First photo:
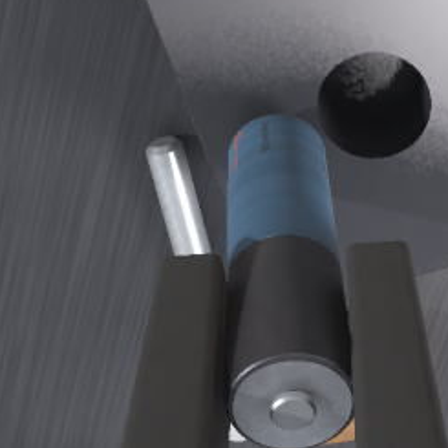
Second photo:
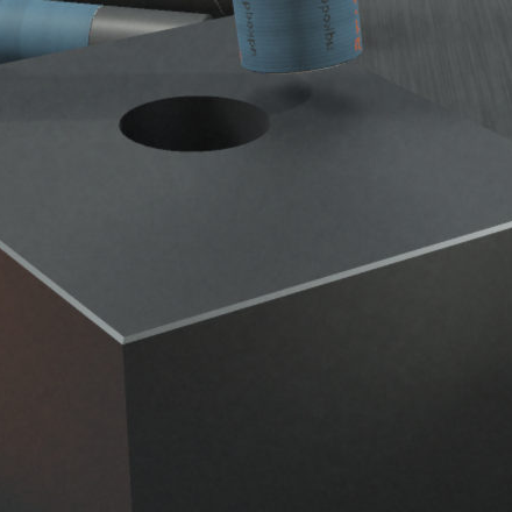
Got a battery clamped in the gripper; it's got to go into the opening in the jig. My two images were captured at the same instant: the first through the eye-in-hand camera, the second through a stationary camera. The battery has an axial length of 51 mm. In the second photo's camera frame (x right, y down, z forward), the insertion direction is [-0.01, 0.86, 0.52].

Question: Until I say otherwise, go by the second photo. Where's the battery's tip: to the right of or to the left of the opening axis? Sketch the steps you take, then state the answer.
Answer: Tip at [302, 59], opening at [194, 122]
Gap along the axis ≈ 3.9 mm
Pushed straight in, it lands at [302, 91]
Its miss has a component of 108.2 px to the right
Scale that way ≈ 8.66 px/mm
Offset = 108.2 / 8.66 = 12.5 mm
Answer: right

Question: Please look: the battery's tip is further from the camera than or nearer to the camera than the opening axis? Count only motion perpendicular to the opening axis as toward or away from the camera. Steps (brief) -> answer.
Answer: The second photo: tip at [302, 59], opening at [194, 122]
The first photo: tip at [276, 154], opening at [374, 106]
Let g be the gap along the axis, d the offset away from the second photo's camera, and s the offset to the right in the second photo
s ≈ 12.5 mm
In the second photo it looks 7.0 mm out along the axis: 0.93 g + 0.37 d - 0.01 s = 7.0
In the first photo it looks 5.8 mm out along the axis: 0.37 g + 0.87 d - 0.32 s = 5.8
Solving: g = 3.8 mm, d = 9.6 mm
Answer: further

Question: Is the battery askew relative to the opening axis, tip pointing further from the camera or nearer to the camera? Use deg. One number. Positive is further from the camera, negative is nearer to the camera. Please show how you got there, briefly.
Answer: If it were straight, the battery would be seen about 70° from end-on
It's seen about 78° from end-on
Its back end leans 78 - 70 = 8° further from the camera, so its tip points nearer to the camera
Answer: -8

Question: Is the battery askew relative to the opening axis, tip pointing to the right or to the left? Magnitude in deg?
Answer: 7° right
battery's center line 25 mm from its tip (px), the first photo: [283, 260]
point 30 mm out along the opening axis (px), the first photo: [382, 195]
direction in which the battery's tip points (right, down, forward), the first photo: [-0.07, -0.47, 0.88]
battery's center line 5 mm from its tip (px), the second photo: [297, 17]
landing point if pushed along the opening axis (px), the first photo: [278, 144]

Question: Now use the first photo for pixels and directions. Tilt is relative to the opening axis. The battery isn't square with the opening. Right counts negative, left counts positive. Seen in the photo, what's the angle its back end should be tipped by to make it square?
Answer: 5°

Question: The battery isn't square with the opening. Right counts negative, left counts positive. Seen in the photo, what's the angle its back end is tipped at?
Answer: -5°

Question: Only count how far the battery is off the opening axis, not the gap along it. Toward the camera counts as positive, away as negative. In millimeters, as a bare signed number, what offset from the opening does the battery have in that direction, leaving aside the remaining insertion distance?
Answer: -6.5

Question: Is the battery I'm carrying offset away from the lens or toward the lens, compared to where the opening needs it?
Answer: It's offset away from the lens.
